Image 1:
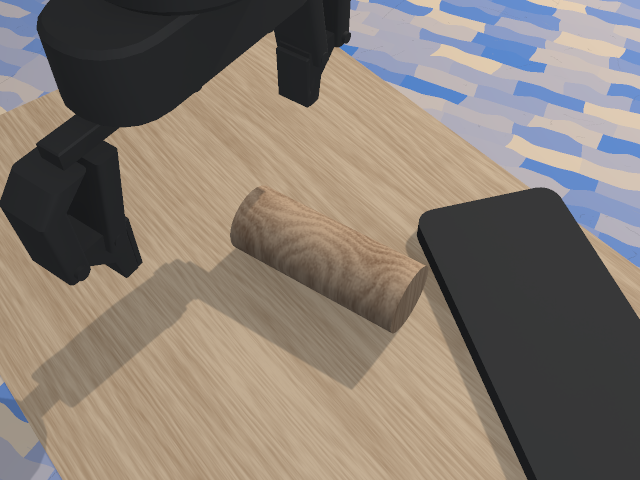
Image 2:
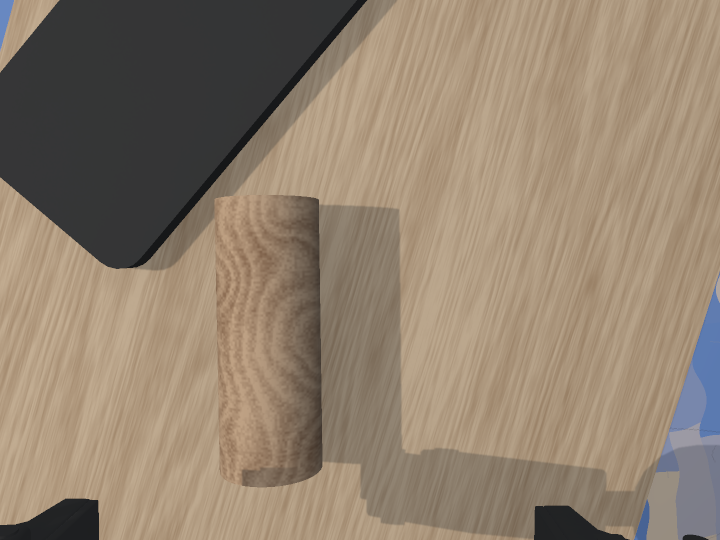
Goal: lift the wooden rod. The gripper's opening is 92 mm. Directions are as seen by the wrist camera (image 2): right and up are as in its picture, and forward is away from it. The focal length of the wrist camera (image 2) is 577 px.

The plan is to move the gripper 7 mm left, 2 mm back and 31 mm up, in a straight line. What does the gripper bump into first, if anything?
Nothing

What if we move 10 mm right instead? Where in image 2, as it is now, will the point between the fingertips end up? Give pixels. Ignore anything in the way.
(361, 535)

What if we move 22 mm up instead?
(315, 433)

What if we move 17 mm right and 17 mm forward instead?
(390, 502)
